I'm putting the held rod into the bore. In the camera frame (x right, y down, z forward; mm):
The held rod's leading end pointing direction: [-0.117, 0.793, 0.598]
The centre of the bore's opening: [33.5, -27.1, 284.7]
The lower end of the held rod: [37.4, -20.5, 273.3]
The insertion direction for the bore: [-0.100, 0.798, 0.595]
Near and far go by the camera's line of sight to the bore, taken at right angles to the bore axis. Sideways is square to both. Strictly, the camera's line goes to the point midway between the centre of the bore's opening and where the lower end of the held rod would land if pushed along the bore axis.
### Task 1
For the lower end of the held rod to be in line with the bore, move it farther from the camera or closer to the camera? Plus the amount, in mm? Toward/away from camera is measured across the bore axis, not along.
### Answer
12.0 mm farther
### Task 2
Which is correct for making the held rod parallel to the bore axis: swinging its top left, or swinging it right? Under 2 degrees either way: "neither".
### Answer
neither
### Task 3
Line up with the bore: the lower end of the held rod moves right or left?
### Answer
Left
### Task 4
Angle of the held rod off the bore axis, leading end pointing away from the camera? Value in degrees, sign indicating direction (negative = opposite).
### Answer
0.1
